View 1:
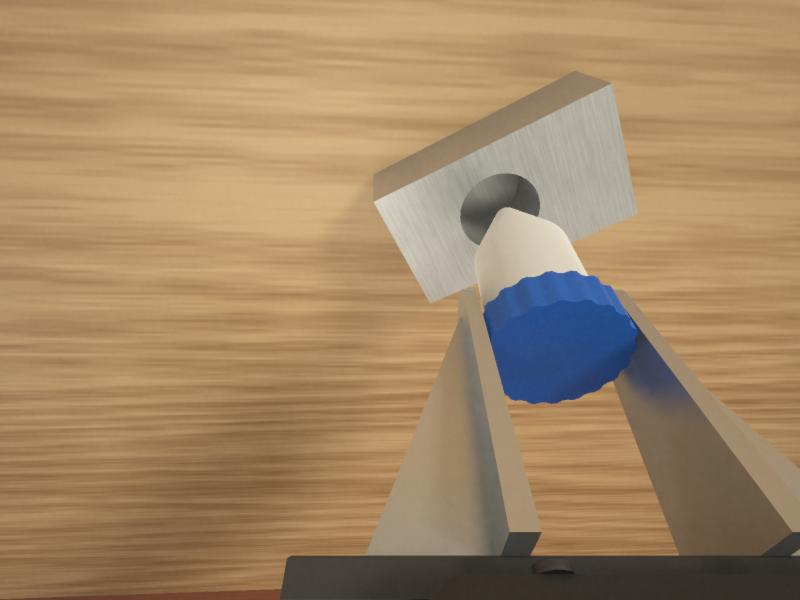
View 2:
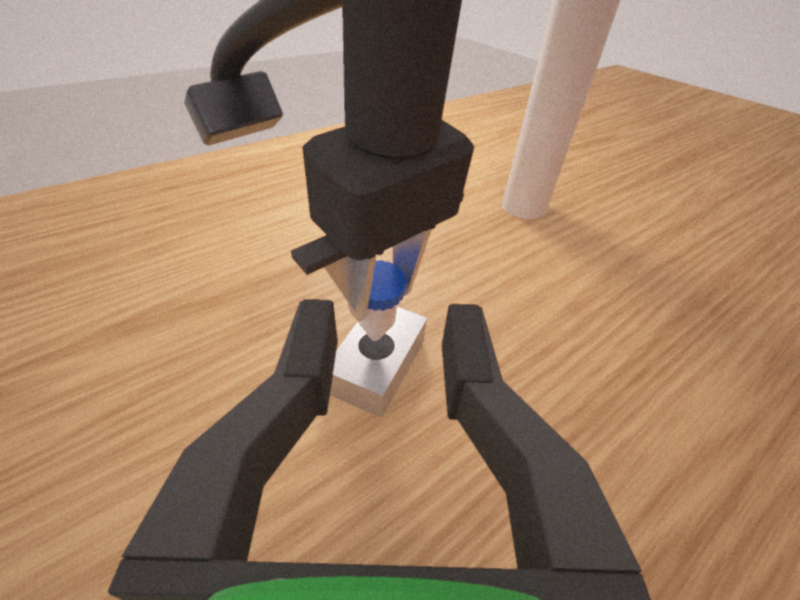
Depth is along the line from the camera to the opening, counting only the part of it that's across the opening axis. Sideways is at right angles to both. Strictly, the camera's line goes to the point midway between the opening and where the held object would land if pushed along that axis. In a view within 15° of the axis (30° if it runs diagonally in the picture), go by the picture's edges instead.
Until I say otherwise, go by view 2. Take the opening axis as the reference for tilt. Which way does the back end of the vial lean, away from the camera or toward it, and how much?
Toward the camera, 7 degrees.
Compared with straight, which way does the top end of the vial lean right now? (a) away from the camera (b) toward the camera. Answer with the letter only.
b
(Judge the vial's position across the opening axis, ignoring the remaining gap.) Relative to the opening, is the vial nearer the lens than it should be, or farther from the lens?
Farther
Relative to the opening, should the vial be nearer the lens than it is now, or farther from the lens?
Nearer
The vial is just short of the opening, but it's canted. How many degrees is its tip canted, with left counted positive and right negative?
+2°
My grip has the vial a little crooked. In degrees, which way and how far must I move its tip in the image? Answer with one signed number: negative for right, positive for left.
-2°
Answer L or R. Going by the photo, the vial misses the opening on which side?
L
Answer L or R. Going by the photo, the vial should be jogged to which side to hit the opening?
R
